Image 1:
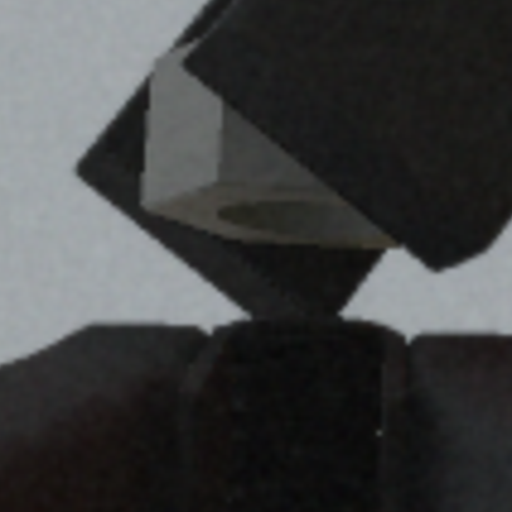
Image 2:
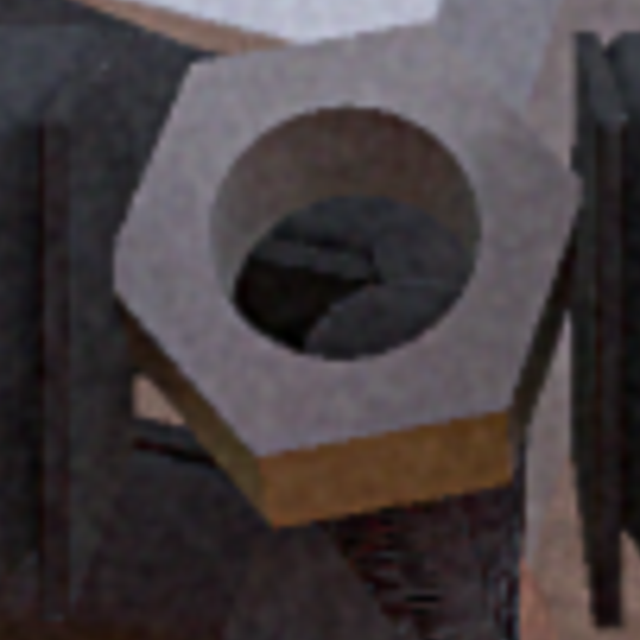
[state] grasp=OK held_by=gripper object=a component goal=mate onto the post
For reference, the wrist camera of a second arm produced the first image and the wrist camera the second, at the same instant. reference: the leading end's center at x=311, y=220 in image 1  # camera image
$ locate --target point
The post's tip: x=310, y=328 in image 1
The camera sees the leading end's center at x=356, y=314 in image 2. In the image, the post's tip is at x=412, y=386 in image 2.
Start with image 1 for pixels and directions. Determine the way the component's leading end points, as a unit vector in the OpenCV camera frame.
[-0.06, 0.98, -0.21]
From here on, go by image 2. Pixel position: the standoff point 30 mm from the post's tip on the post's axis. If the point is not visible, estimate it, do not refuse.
x=406, y=119
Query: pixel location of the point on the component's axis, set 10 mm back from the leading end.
x=344, y=232
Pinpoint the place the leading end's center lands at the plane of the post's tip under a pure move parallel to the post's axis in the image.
x=359, y=366
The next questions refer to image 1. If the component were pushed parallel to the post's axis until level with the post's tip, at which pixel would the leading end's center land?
x=308, y=321
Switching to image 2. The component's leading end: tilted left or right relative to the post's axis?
right
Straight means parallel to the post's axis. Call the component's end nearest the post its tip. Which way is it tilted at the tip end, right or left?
right
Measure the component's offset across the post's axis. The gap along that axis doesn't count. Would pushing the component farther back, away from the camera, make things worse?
Yes
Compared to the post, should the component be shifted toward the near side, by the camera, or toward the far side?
Toward the near side, 1.1 mm.
